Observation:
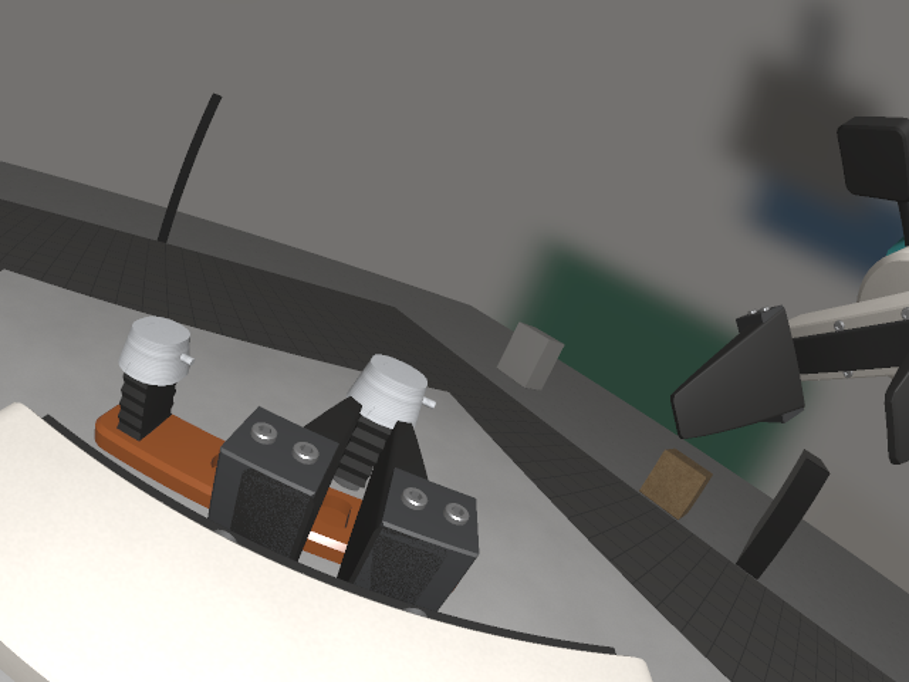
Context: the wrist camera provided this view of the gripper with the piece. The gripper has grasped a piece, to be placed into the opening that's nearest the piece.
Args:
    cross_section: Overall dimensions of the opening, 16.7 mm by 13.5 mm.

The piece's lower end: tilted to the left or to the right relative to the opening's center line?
Left

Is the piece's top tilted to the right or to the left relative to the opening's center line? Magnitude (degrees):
2 degrees right

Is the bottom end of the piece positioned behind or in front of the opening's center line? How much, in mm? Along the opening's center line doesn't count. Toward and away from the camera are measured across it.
3.3 mm behind

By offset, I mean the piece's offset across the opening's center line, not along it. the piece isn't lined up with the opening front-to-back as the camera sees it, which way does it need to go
forward, toward the camera

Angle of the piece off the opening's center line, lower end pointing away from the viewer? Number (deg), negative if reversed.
-1

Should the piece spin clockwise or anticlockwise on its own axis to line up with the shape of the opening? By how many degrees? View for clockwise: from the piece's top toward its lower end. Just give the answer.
3 degrees anticlockwise

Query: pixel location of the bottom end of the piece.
[349, 477]

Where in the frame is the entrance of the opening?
[335, 510]

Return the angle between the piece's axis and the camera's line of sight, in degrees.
58

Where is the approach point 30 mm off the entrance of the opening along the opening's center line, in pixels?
[364, 440]

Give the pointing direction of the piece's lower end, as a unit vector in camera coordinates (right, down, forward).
[-0.45, 0.88, 0.16]

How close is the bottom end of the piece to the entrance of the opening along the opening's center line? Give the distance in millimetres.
13.1 mm

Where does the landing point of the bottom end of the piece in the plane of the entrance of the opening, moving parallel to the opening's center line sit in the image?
[337, 505]
